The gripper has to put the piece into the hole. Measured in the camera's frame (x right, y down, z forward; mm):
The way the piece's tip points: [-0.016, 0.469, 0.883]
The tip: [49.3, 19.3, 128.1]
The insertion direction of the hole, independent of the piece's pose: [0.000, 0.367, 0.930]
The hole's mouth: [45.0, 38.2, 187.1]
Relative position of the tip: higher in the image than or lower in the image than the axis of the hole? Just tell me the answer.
lower
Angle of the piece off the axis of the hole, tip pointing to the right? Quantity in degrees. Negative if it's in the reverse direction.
-1
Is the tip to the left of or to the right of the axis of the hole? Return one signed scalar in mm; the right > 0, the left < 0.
4.3
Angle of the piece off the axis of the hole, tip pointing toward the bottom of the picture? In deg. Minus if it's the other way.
6
